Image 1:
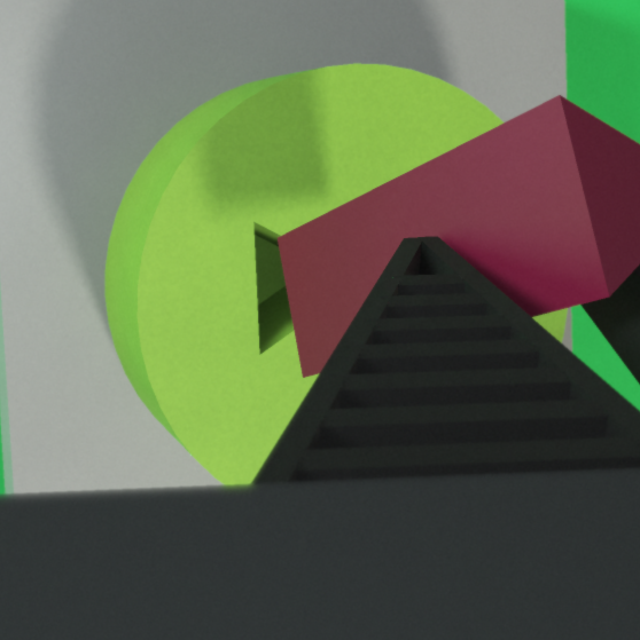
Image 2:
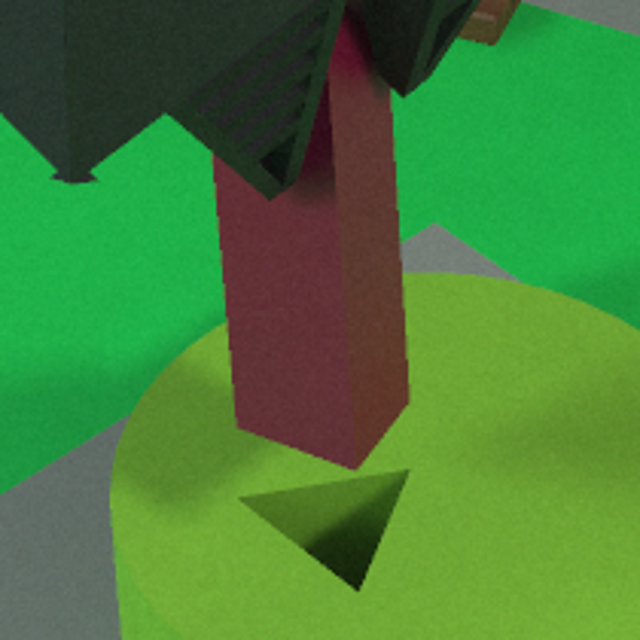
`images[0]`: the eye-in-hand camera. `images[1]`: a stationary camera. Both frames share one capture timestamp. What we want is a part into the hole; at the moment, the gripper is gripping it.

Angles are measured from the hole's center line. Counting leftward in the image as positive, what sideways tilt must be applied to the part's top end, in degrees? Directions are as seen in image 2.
-3°
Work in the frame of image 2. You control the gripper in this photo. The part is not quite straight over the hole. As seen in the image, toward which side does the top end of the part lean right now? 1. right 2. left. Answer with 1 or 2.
2
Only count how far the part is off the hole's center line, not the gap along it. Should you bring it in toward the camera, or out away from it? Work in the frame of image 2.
Out away from it
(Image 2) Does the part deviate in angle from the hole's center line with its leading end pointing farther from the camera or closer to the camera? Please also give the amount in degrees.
closer, 21°
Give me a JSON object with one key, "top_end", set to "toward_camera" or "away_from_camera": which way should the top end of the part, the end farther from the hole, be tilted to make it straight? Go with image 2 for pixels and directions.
{"top_end": "toward_camera"}
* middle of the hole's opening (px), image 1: (293, 285)
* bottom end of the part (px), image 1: (324, 303)
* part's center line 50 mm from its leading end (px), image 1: (593, 204)
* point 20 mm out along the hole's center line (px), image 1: (346, 303)
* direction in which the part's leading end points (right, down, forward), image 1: [-0.40, 0.26, 0.88]
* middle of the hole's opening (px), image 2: (335, 519)
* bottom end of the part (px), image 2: (334, 433)
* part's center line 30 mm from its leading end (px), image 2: (313, 162)
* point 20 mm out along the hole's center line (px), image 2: (334, 385)
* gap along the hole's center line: 14.1 mm
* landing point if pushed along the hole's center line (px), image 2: (335, 525)
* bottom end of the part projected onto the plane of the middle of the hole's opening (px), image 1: (289, 290)
